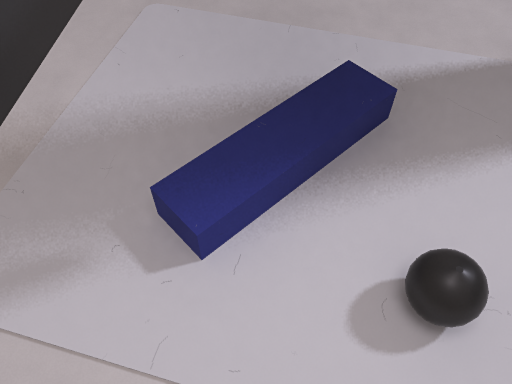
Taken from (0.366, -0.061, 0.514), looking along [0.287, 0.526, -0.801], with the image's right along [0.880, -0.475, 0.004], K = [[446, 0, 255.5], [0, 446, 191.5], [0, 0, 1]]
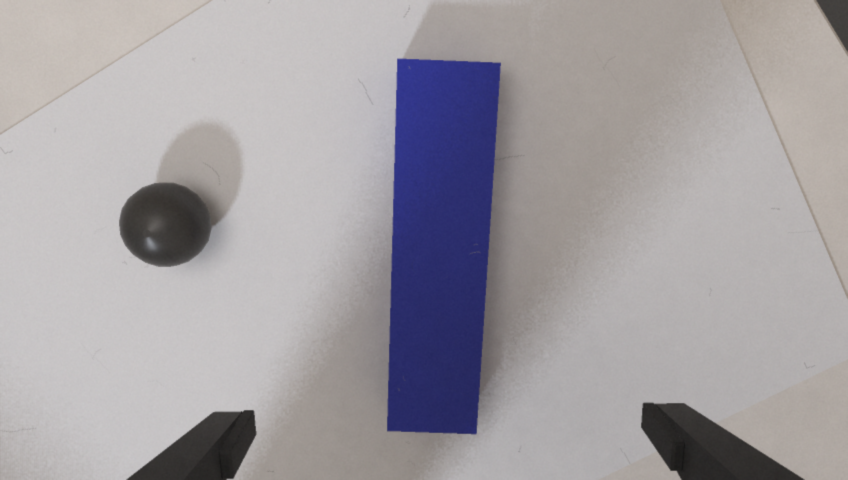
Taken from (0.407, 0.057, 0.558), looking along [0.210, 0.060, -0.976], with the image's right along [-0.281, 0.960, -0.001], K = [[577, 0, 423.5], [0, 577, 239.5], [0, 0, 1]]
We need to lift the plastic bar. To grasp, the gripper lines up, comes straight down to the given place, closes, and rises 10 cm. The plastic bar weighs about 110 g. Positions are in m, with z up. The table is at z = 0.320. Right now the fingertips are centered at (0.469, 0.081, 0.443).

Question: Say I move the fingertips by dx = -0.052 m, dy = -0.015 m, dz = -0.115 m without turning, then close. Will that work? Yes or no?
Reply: Yes

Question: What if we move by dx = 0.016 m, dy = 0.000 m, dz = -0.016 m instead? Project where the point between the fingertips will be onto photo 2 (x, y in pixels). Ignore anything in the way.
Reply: (426, 440)

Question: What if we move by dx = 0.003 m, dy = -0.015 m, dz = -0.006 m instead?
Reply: (378, 400)

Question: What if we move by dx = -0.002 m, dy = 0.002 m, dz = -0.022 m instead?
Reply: (453, 369)
